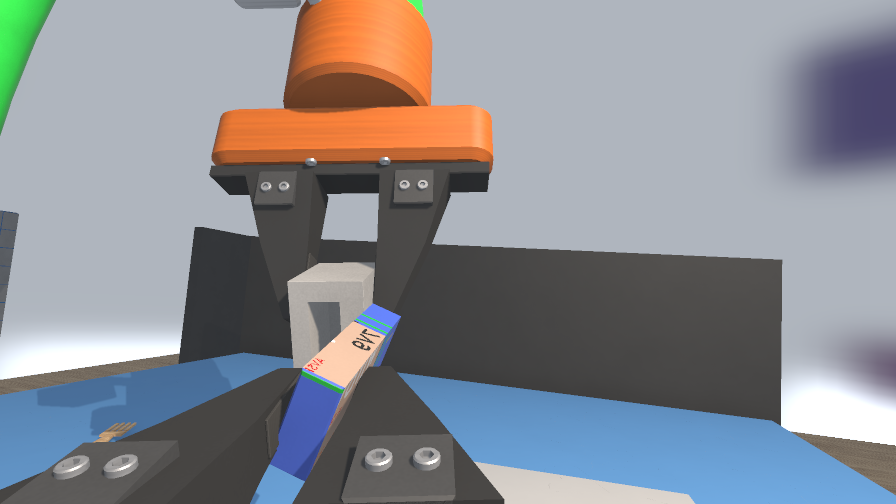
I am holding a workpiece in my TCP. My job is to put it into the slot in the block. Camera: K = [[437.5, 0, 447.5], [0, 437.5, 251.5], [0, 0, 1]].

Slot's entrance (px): (325, 338)
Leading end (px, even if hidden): (373, 342)
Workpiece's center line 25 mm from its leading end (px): (349, 372)
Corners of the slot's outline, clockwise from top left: (307, 301), (339, 301), (343, 374), (312, 374)
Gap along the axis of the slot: 6.4 mm
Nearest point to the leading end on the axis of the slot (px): (320, 344)
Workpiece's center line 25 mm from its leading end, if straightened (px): (357, 372)
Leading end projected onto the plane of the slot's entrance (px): (376, 336)

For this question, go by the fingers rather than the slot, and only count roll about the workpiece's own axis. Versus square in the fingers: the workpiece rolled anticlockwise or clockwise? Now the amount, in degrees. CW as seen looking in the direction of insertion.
24° clockwise

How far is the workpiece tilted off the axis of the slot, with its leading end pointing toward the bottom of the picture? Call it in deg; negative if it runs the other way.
0

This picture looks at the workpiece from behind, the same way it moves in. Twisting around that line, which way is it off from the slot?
Clockwise.

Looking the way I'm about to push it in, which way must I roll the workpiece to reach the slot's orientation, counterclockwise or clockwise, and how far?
Counterclockwise, 24°.

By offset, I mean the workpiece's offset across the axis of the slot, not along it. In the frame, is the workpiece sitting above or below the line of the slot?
Above

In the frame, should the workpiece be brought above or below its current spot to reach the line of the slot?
Below

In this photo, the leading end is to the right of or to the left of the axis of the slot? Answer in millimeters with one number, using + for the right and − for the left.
19.8
